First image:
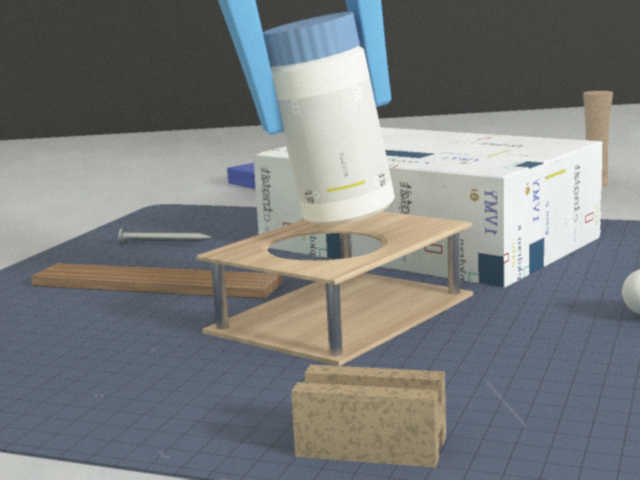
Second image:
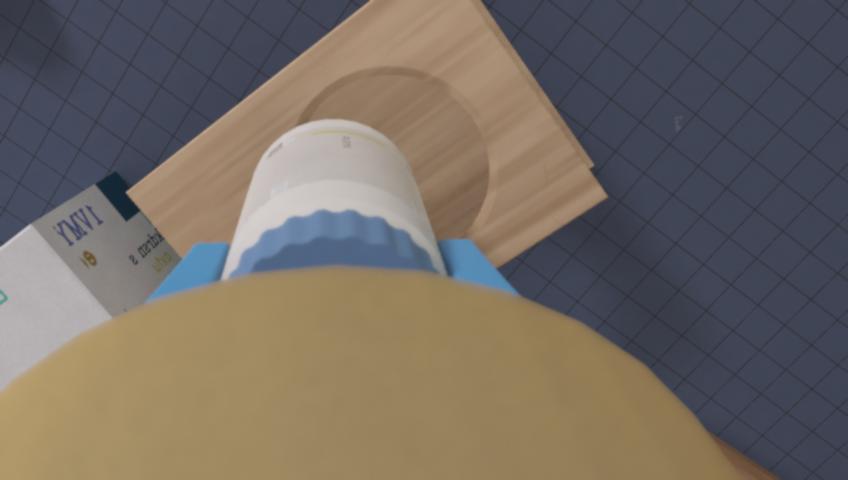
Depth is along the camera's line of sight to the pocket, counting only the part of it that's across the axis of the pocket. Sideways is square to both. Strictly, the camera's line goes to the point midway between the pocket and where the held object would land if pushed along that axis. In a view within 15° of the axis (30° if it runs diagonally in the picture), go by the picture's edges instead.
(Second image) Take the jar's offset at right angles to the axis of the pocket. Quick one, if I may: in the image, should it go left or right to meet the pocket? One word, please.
right

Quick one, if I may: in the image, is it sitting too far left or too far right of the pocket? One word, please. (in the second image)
left

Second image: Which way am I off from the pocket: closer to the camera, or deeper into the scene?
Deeper into the scene.

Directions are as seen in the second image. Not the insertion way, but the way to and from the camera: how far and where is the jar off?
8.0 mm too far from the camera

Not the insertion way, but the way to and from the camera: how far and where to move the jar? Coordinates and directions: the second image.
8.0 mm closer to the camera

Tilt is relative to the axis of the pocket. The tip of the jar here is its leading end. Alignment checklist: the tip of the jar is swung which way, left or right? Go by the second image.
left
